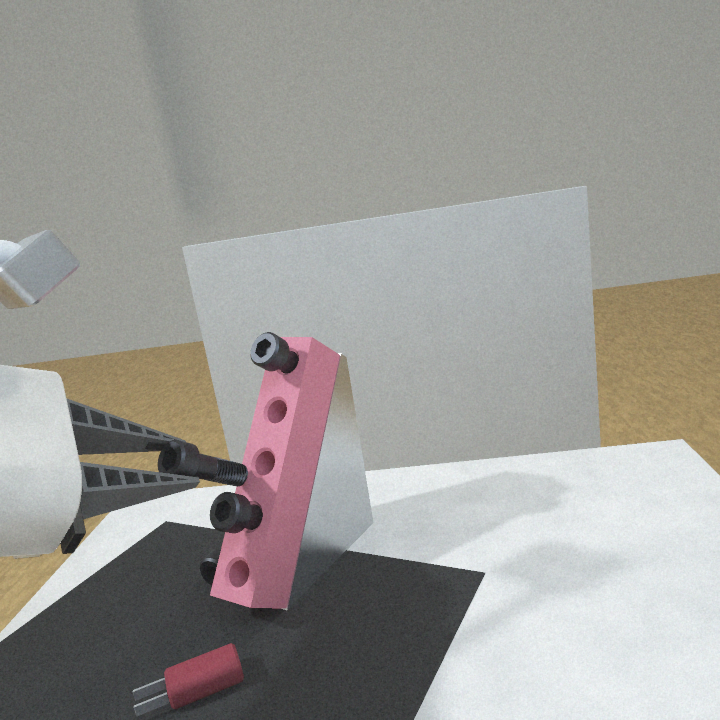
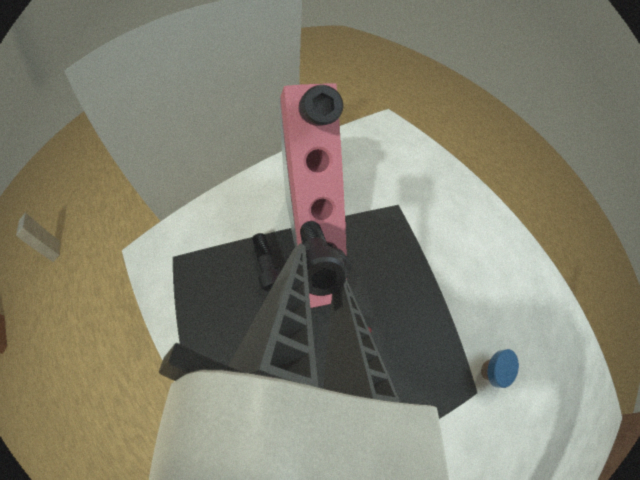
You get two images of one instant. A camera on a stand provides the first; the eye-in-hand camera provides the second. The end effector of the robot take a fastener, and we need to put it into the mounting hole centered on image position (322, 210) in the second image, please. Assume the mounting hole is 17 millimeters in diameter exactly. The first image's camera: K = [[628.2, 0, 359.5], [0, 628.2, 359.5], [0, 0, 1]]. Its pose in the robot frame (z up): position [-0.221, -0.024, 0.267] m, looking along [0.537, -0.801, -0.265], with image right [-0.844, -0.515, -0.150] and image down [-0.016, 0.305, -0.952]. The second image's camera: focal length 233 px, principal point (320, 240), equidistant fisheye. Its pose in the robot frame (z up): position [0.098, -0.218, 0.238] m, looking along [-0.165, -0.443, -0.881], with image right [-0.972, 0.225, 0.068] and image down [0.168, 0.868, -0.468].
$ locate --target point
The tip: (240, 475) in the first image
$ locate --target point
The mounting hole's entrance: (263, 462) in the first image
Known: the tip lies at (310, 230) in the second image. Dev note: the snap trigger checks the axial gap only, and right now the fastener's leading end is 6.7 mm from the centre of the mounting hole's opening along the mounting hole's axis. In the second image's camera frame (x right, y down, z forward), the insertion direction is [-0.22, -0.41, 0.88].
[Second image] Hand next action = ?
Tilt the fastener's back end 4° to the right and 2° toward the top of the picture, pivoting on its tip. Shift the fastener 10.6 mm to the right and 12.3 mm toward the top of the picture. Then slide it straight in.

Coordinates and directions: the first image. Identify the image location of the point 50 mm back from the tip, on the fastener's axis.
(182, 462)

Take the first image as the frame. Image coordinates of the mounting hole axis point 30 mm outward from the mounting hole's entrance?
(234, 453)

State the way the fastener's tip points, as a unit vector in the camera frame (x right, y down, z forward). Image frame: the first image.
[0.57, 0.30, 0.77]

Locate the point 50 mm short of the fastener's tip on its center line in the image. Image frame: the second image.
(321, 268)

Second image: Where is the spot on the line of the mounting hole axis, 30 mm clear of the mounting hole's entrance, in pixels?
(333, 224)

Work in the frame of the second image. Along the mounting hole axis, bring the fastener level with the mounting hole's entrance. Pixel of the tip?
(308, 226)

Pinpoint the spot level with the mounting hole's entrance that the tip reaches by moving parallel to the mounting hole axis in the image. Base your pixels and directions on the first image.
(246, 477)
